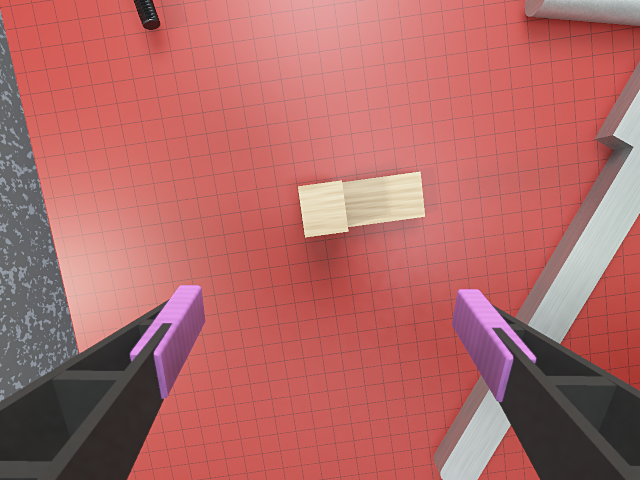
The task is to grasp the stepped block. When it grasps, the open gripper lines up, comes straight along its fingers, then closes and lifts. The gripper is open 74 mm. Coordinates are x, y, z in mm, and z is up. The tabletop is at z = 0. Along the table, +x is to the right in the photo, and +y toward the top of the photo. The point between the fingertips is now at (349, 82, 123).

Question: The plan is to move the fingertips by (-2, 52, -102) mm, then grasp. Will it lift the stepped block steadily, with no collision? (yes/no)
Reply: no
